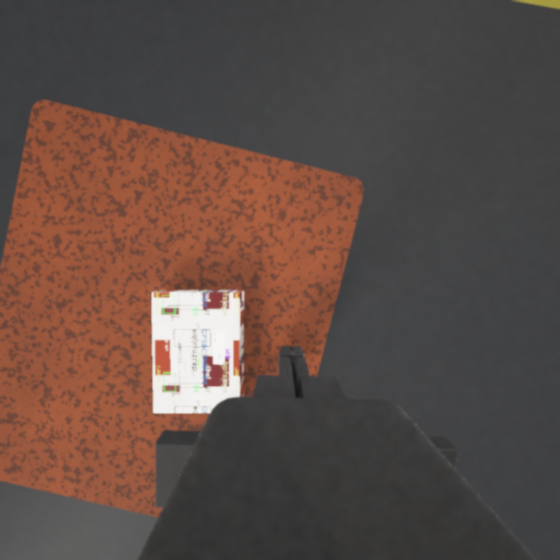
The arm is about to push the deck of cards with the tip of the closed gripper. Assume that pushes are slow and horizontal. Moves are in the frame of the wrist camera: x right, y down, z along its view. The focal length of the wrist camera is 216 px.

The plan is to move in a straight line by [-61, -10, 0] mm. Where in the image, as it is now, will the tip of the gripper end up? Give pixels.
[209, 347]

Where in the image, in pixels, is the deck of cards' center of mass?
[200, 349]

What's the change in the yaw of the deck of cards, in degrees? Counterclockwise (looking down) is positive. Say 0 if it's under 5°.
0
